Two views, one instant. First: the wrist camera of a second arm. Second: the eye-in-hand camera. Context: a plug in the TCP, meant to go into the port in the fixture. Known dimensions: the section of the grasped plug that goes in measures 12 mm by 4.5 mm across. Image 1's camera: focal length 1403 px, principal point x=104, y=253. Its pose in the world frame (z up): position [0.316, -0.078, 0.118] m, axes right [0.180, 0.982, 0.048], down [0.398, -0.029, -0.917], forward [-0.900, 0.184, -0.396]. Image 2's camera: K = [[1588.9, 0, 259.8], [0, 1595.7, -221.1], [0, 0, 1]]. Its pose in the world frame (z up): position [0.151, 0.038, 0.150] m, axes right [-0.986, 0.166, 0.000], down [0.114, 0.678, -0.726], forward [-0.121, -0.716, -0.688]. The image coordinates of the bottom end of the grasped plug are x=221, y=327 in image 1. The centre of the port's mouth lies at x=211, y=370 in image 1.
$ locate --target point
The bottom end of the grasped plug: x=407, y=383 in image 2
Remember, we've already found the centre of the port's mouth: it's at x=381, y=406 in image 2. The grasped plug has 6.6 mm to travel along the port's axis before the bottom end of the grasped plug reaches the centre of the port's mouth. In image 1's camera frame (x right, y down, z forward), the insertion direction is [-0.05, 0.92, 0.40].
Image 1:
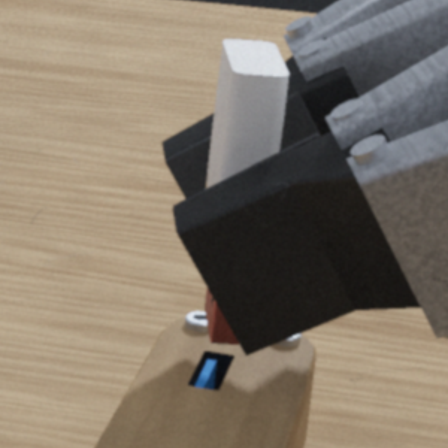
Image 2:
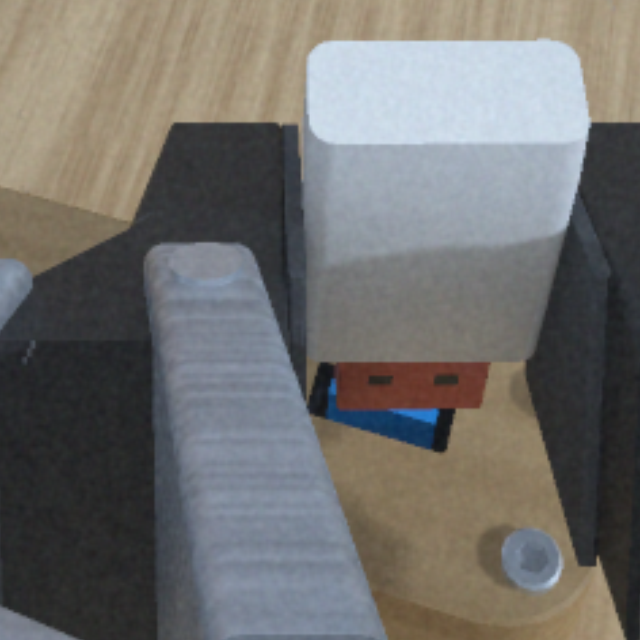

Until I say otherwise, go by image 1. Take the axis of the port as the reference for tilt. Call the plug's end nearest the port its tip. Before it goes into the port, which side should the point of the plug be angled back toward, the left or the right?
It should be angled back toward the right.
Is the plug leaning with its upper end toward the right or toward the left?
Its upper end is leaning toward the right.
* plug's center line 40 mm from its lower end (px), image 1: x=252, y=77
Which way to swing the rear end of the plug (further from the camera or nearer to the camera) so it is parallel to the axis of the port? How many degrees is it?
0°
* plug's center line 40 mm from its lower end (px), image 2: x=442, y=116
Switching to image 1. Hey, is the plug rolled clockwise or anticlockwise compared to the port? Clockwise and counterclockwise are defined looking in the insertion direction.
anticlockwise
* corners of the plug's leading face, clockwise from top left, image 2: x=334, y=358, x=476, y=357, x=481, y=410, x=336, y=410
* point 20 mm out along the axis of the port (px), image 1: x=222, y=251
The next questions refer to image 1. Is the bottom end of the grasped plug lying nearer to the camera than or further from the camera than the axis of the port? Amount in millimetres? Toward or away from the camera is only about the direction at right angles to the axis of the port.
further, 1.9 mm
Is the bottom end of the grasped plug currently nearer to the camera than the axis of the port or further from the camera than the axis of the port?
further
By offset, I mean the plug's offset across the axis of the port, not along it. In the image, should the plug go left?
Yes
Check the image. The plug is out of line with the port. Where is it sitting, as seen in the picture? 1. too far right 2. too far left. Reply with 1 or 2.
1
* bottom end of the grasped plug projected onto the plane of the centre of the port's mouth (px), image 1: x=218, y=365
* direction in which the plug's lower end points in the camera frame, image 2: [0.01, 0.71, 0.71]
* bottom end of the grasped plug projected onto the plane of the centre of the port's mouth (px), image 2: x=402, y=419
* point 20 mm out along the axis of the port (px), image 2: x=394, y=289
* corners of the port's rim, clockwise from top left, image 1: x=204, y=350, x=235, y=355, x=219, y=391, x=186, y=385
